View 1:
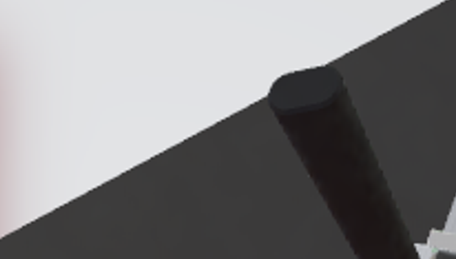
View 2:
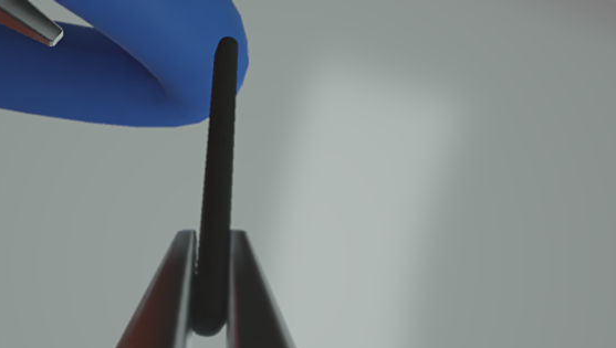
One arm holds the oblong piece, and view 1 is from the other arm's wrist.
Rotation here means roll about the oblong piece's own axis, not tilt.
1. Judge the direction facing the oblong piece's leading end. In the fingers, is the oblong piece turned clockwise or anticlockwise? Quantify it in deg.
Anticlockwise, 20.5°
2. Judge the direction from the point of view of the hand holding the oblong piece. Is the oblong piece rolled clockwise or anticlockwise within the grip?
Clockwise
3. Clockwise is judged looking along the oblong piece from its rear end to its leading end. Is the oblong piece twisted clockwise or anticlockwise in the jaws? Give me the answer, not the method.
Clockwise
